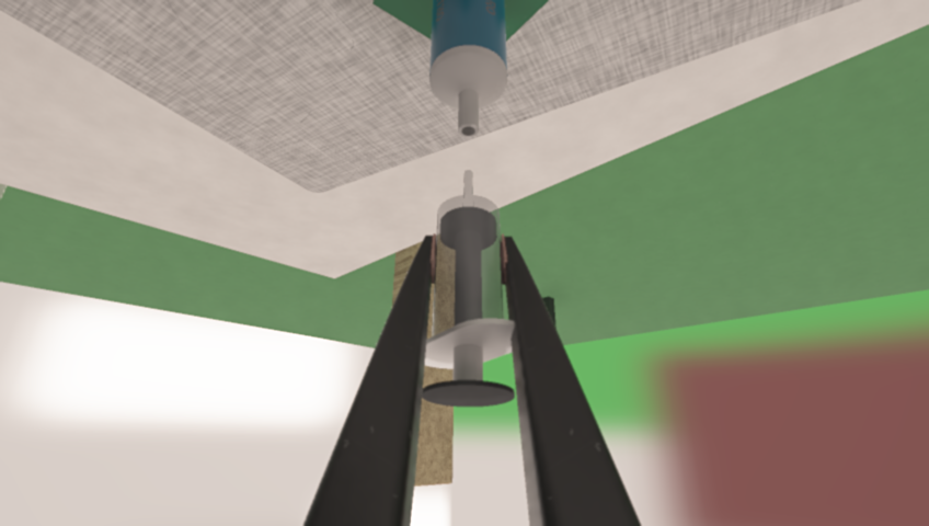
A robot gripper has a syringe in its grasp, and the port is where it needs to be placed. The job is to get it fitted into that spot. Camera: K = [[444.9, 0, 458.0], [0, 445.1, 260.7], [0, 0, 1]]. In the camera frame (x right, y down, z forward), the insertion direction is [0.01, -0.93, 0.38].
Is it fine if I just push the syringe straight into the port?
No. Tilt the syringe's rear end 8° away from the camera, pivoting on its tip. Then guide it straight in.
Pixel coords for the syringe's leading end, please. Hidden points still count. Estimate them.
(468, 172)
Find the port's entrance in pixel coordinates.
(468, 131)
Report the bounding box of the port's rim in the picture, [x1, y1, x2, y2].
[461, 126, 475, 135]
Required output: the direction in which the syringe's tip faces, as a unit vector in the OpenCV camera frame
[0.01, -0.87, 0.50]
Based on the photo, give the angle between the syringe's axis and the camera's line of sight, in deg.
49
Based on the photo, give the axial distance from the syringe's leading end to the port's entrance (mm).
20
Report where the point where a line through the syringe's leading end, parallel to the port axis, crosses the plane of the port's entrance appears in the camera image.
(468, 130)
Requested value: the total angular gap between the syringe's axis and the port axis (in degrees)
8
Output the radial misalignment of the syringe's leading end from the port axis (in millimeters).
0
